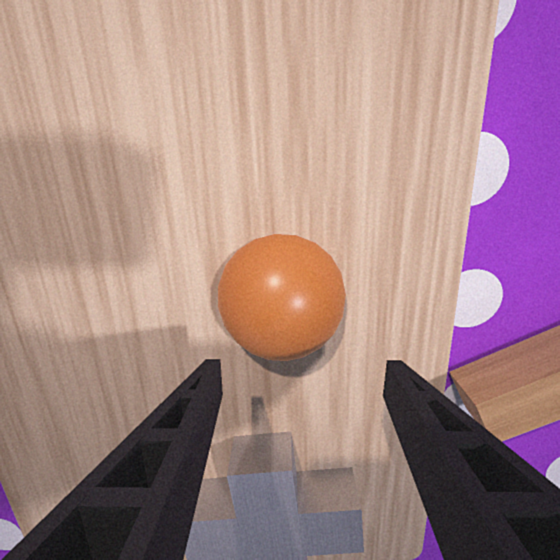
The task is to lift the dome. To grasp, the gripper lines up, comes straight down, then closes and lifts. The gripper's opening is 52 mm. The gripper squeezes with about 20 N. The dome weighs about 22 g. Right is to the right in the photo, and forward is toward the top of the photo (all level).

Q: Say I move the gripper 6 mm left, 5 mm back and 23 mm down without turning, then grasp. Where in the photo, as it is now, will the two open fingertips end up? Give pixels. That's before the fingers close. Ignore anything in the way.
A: (219, 352) and (352, 352)

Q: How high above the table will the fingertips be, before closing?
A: 15 mm

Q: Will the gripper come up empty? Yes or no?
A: Yes

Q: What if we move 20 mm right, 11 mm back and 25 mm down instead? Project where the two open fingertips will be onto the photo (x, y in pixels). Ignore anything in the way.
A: (284, 363) and (414, 364)

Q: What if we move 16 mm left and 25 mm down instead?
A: (191, 338) and (324, 338)

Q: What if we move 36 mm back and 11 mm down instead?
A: (232, 438) and (367, 440)

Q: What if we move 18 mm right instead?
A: (278, 377) and (442, 378)
